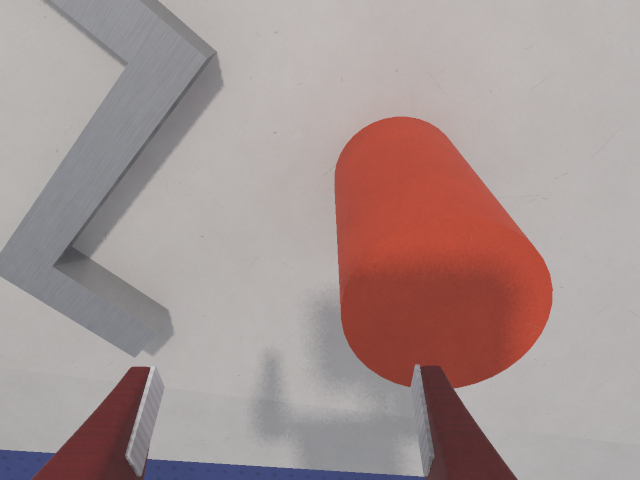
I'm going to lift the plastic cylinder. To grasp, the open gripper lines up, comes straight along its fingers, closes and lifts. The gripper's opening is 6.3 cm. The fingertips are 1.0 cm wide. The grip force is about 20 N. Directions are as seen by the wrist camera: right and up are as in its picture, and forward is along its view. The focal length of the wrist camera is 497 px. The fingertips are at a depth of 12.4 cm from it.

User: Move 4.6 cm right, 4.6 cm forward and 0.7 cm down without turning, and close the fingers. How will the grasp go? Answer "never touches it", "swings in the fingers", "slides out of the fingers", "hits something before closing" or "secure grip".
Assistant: slides out of the fingers

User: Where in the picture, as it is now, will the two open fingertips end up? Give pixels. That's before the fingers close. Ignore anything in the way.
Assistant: (338, 358) and (523, 358)

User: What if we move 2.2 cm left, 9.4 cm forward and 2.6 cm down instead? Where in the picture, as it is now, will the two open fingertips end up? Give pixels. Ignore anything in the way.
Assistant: (179, 377) and (322, 377)

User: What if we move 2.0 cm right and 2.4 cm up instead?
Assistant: (242, 280) and (494, 279)
